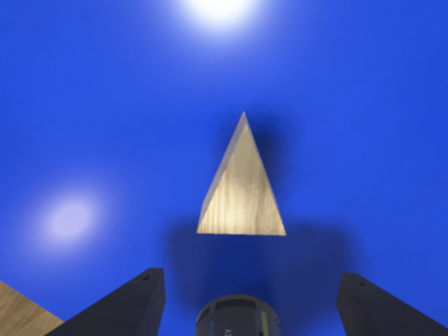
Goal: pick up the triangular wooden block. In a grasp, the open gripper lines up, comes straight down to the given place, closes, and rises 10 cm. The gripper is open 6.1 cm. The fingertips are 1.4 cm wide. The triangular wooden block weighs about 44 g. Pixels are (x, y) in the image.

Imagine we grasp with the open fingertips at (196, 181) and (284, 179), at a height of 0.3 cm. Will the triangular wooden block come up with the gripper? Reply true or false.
true
